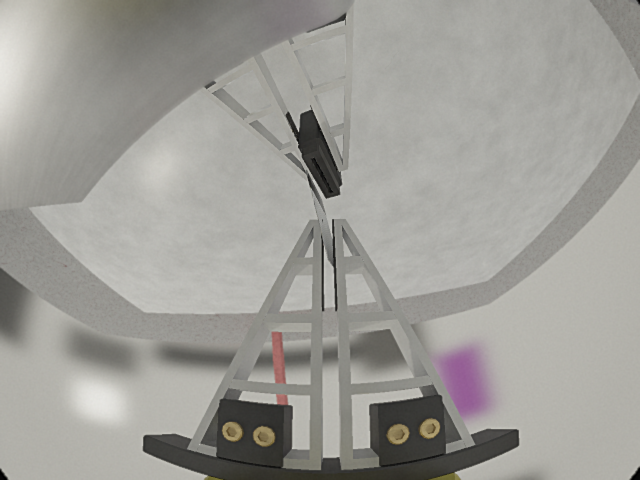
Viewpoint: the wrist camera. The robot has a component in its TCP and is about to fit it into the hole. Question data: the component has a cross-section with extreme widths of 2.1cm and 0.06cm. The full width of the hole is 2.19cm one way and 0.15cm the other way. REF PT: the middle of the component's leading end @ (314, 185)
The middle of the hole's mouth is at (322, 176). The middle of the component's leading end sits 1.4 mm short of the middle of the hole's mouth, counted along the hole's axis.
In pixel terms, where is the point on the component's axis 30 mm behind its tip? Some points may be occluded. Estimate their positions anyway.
(329, 244)

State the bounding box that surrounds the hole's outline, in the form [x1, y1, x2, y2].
[310, 158, 332, 193]

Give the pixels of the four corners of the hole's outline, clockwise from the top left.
(310, 159), (314, 158), (332, 192), (329, 193)

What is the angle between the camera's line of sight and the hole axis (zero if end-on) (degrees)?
43°

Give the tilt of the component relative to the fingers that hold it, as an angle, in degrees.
13°

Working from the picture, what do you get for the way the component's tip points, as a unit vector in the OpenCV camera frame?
[-0.20, -0.84, 0.51]

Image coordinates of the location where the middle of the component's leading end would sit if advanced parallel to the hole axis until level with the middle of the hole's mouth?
(314, 183)

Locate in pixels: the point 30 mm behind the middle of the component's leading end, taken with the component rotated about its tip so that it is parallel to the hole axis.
(315, 244)

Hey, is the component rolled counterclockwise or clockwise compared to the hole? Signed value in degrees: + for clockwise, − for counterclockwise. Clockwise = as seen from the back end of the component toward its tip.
4

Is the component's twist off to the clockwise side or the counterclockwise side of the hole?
clockwise

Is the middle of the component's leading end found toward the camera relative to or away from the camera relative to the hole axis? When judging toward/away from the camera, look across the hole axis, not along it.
away

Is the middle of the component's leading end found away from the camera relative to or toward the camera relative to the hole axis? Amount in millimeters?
away, 3.6 mm

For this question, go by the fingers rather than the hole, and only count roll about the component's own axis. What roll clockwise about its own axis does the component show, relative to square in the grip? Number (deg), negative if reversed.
-15

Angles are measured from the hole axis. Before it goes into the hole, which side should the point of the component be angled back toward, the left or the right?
It should be angled back toward the right.

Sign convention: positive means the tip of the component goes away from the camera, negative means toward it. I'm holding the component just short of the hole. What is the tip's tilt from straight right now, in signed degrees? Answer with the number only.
-2

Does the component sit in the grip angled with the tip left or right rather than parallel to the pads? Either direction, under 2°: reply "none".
left
